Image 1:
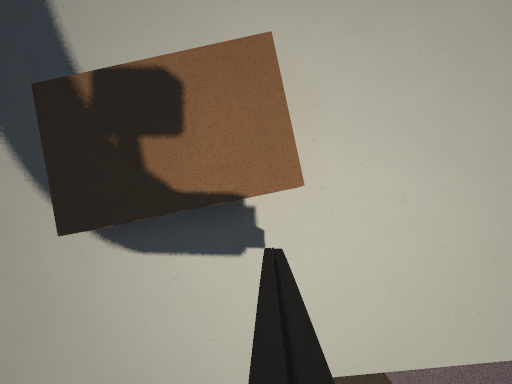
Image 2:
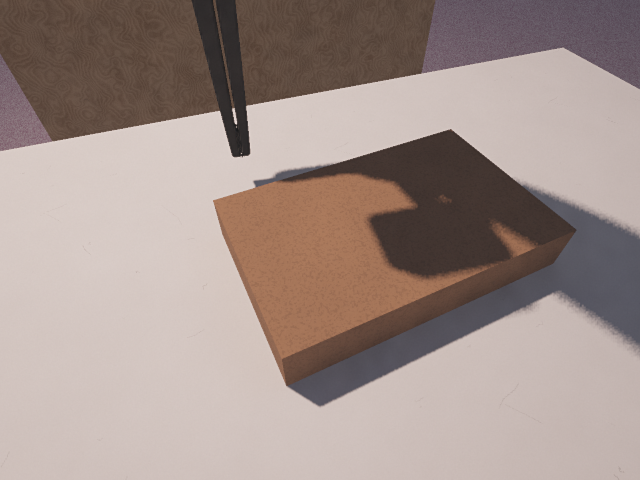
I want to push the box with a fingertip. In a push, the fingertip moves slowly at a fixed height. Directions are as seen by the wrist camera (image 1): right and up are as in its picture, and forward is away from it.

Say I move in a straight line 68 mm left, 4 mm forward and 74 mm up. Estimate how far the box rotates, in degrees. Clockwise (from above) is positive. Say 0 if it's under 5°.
0

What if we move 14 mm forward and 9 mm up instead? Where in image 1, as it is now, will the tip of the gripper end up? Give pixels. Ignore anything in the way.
(271, 240)

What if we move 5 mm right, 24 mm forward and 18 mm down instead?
(277, 270)
